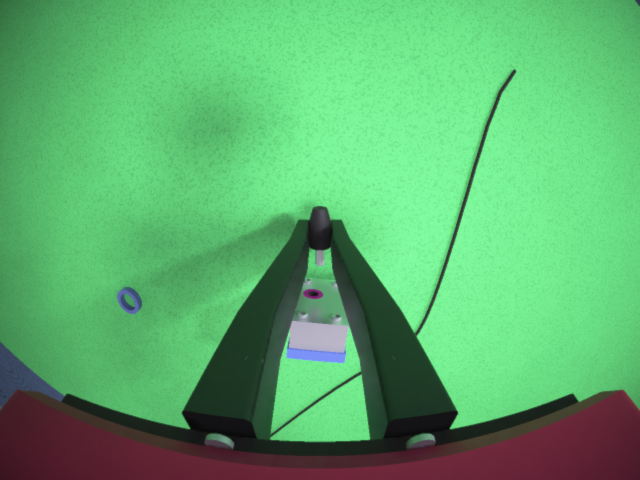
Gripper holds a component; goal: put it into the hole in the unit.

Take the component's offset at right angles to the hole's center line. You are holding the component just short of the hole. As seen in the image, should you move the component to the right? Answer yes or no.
No
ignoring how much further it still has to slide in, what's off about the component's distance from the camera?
it's too far
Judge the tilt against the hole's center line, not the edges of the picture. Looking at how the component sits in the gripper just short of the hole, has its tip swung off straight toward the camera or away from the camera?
Its tip has swung 3° away from the camera.
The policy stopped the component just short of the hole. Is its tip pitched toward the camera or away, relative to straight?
Its tip is pitched away from the camera.
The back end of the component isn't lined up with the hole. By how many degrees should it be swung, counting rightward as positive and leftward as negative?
+5°
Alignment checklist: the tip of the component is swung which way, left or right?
right
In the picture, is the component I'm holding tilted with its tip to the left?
No
